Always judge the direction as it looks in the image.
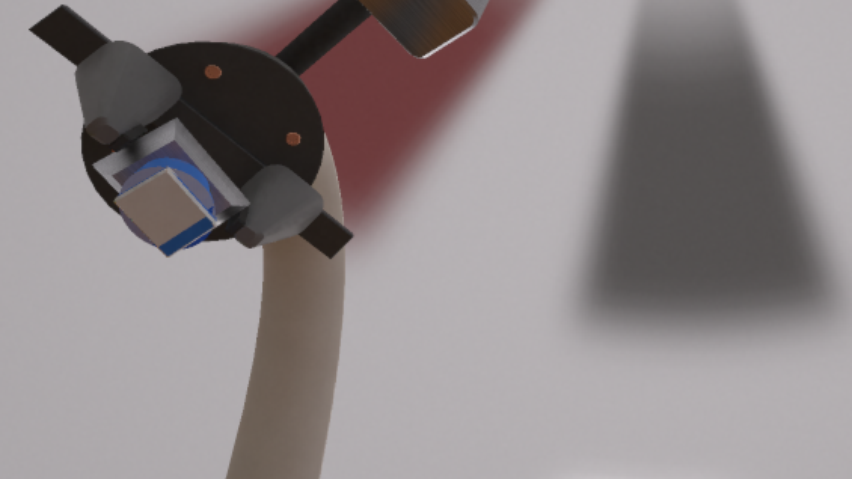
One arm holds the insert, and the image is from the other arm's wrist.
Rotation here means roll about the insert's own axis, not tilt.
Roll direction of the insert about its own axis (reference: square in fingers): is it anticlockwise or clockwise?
clockwise
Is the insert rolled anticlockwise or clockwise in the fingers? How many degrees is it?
clockwise, 11°
